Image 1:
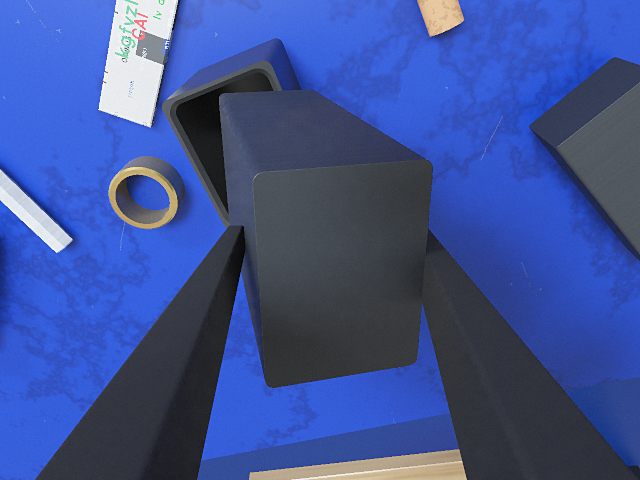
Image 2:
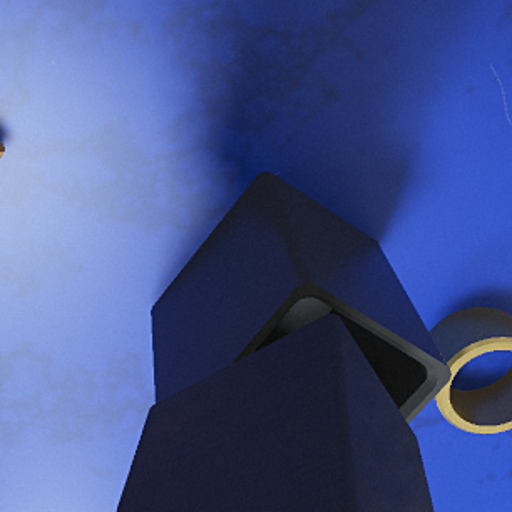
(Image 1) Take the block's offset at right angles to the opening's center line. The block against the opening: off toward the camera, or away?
toward the camera
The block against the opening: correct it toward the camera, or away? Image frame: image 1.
away
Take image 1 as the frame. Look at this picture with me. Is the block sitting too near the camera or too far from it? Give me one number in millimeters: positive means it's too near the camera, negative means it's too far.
+5.2 mm
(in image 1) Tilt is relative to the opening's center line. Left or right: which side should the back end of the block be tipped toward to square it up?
Left
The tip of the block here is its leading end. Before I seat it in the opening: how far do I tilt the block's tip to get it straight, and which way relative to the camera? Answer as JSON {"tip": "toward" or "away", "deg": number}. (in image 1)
{"tip": "toward", "deg": 8.9}
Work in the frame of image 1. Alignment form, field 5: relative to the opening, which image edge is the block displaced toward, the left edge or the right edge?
Right edge
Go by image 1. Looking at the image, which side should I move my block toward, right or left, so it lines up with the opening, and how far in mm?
Left, 8.8 mm
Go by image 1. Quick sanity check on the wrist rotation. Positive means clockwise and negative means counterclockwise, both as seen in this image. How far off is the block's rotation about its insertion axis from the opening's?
21.3°
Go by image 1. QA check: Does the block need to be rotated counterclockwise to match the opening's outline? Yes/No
Yes
